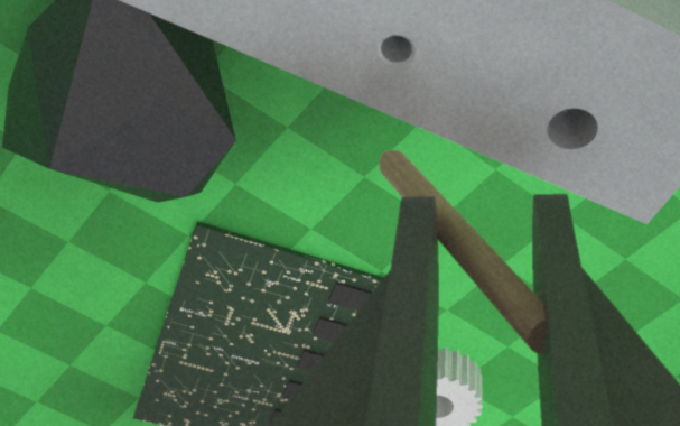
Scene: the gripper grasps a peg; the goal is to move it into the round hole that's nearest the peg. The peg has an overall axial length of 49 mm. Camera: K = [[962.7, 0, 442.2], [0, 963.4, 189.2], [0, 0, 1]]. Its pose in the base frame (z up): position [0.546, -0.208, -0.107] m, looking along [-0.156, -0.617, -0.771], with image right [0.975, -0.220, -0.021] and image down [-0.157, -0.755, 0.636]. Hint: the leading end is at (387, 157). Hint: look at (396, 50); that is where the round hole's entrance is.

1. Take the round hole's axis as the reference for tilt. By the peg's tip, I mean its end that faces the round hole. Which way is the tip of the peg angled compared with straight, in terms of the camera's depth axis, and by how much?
Away from the camera, 17°
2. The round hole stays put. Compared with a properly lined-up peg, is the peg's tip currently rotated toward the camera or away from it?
The tip is rotated 17° away from the camera.
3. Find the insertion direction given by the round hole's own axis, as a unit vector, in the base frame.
[0.00, 0.00, -1.00]
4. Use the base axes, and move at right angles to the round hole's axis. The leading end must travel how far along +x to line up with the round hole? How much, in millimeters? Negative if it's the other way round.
+0.9
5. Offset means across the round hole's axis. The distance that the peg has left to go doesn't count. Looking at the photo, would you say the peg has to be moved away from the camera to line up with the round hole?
No
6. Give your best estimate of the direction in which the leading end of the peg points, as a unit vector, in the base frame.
[-0.44, -0.13, -0.89]
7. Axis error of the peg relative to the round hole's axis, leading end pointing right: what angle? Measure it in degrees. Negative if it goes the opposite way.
-22
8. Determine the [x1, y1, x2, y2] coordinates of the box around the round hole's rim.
[380, 36, 412, 64]
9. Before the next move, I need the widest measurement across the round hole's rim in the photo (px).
32 px
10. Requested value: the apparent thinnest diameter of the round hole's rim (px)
27 px
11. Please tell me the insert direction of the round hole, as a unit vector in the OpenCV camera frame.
[0.02, -0.64, 0.77]
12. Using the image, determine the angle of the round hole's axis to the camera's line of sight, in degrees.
32 degrees
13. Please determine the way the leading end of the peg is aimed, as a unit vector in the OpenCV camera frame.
[-0.38, -0.40, 0.83]
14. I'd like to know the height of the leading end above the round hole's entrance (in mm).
23.8 mm
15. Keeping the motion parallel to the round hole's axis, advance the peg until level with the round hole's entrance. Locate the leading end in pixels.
(396, 69)
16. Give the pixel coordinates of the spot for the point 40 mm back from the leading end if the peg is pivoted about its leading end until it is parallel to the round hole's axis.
(364, 372)
